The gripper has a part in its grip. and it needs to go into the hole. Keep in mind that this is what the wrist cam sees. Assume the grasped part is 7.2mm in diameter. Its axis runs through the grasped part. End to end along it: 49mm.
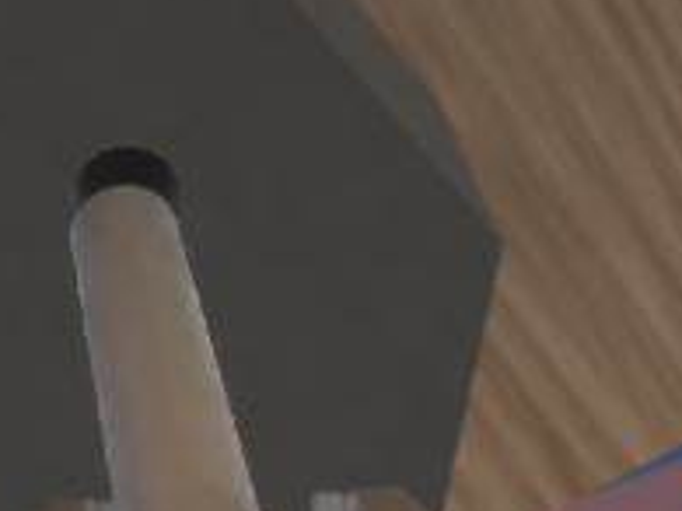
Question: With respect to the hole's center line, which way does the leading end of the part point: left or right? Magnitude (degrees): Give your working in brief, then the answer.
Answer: Leading end at [122, 226]
20 mm back along its center line: [163, 411]
If it were straight, that would be at [121, 402]
The difference has a component of 42.9 px right
At about 17.75 px/mm, that's 42.9 / 17.75 = 2.4 mm
Its rear end leans asin(2.4 / 20) = 7° that way, so its leading end points left
So: Left, 7 deg
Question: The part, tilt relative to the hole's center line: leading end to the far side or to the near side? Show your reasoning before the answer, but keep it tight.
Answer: If it were straight, the part would be seen about 29° from end-on
It's seen about 32° from end-on
Its rear end leans 32 - 29 = 3° to the far side, so its leading end points to the near side
So: Near side
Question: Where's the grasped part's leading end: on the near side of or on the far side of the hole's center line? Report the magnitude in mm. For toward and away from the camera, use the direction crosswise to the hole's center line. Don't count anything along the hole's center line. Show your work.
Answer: Leading end at [122, 226], hole at [126, 196]
Gap along the axis ≈ 10.7 mm
Pushed straight in, it lands at [122, 155]
Its miss has a component of 40.4 px to the near side
Scale that way ≈ 11.95 px/mm
Offset = 40.4 / 11.95 = 3.4 mm
So: Near side, 3.4 mm
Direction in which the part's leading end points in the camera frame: [-0.18, -0.64, 0.75]
